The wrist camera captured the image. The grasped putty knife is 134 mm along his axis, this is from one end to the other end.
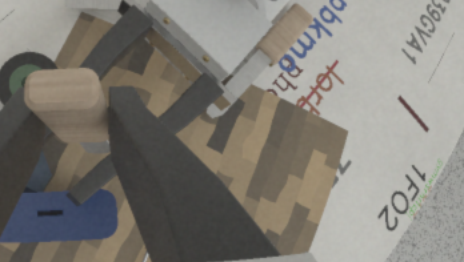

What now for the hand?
Tilt the grasped putty knife's back end 3° right, pivoting on its tip. Turn it 3° counterclockwise, as seen from its back end. Move the grasped putty knife 33 mm left and 35 mm down in the image. Then slide it straight in.
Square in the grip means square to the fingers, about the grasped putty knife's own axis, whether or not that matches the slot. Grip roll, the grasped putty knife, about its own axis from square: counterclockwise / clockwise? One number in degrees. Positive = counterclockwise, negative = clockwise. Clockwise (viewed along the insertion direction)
0
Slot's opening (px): (49, 212)
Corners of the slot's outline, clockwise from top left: (37, 210), (62, 209), (62, 214), (37, 215)
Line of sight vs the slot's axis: 9°
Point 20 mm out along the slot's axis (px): (44, 211)
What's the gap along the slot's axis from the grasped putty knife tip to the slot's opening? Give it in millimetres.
Unclear when looking along the axis: roughly 14 to 43 mm. A side view would settle it.
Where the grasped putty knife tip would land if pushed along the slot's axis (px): (101, 158)
